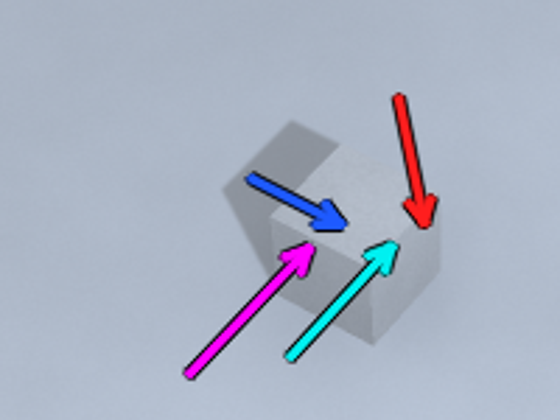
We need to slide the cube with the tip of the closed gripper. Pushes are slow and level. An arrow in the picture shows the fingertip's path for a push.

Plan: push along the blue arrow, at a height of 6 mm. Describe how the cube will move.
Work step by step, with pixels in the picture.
The push goes from [251, 178] to [340, 224].
In the picture, it goes mostly right.
The center of mass is at [357, 244]. Projected to the push's height, it's at [358, 258].
The push's line passes above the center of mass.
Pushing right, above the center of mass, turns it clockwise.
Answer: It slides, and turns clockwise by about 20° (seen from above).
